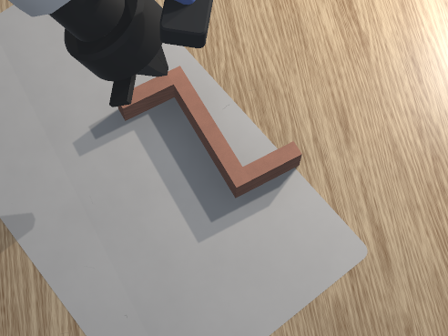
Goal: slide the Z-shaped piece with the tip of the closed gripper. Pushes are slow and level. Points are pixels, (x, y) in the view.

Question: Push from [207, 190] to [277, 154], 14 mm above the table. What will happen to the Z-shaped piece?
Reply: It slides, and turns counterclockwise by about 30° (seen from above).
